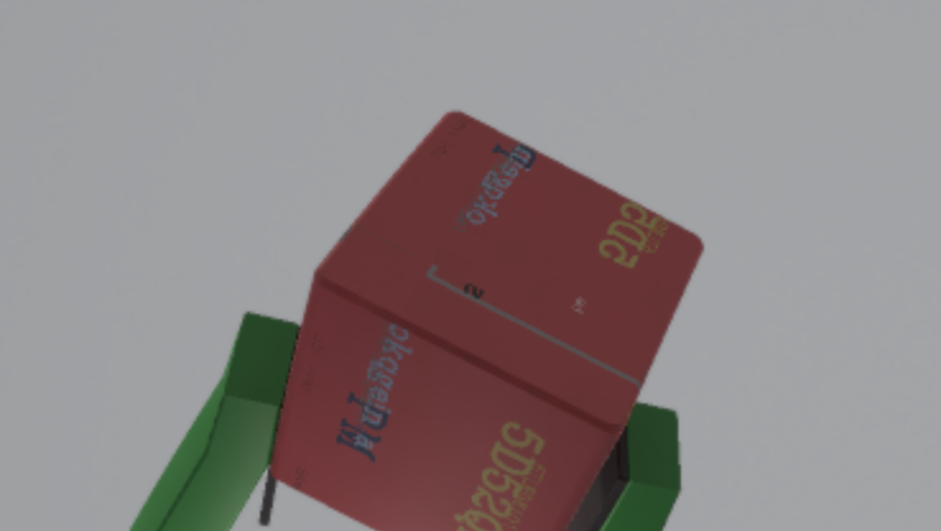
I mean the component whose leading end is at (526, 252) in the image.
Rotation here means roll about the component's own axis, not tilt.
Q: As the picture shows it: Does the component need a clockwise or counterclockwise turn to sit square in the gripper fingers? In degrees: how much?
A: counterclockwise, 19 degrees
